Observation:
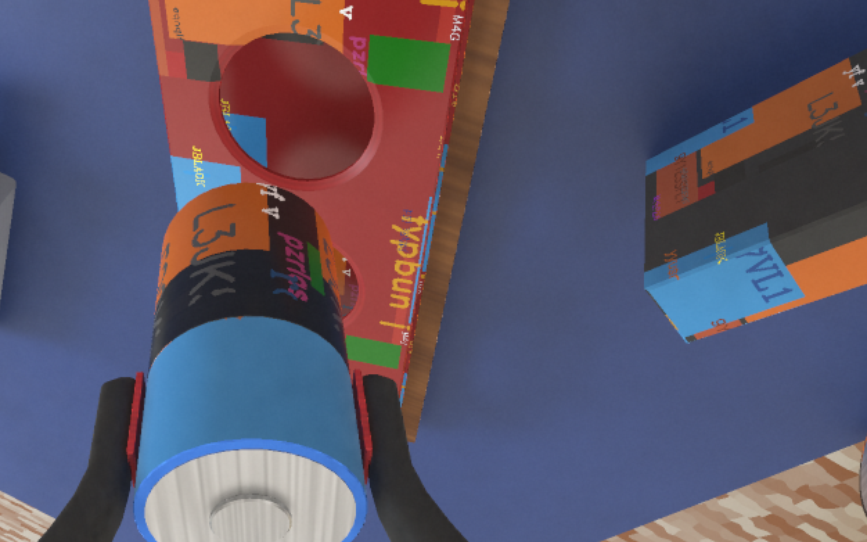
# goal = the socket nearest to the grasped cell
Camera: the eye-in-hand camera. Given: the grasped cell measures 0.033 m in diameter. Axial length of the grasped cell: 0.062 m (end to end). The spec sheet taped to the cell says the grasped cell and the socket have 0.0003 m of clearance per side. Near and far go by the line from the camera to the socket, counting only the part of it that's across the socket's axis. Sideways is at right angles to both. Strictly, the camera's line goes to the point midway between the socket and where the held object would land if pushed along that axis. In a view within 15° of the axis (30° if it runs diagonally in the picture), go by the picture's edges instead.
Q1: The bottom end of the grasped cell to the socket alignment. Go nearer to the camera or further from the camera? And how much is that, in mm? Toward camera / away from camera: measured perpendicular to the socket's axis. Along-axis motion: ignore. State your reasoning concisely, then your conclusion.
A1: Leading end at [247, 257], socket at [293, 115]
Gap along the axis ≈ 33.3 mm
Pushed straight in, it lands at [293, 157]
Its miss has a component of 38.1 px further from the camera
Scale that way ≈ 3.98 px/mm
Offset = 38.1 / 3.98 = 9.6 mm
So: 9.6 mm nearer

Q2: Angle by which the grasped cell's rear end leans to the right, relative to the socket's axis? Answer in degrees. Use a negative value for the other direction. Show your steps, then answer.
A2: Leading end at [247, 257]
50 mm back along its center line: [249, 456]
If it were straight, that would be at [151, 464]
The difference has a component of 82.5 px to the right
At about 6.5 px/mm, that's 82.5 / 6.5 = 12.7 mm
Its rear end leans asin(12.7 / 50) = 15° that way, so its leading end points to the left
So: +15

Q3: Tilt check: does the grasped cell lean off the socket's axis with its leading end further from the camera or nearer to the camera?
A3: further
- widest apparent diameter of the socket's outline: 163 px
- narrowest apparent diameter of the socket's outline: 139 px
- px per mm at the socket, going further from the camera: 4.2
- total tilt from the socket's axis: 19°
